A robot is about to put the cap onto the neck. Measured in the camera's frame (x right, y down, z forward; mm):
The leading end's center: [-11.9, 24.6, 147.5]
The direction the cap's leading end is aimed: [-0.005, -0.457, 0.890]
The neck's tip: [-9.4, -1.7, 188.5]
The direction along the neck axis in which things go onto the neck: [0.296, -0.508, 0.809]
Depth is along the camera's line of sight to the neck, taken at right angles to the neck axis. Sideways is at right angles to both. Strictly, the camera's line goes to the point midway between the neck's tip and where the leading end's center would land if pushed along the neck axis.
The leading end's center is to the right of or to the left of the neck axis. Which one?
Right
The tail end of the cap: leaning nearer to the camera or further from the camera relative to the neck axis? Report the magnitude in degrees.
13° nearer
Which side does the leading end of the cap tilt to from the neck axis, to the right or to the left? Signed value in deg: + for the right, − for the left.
-13
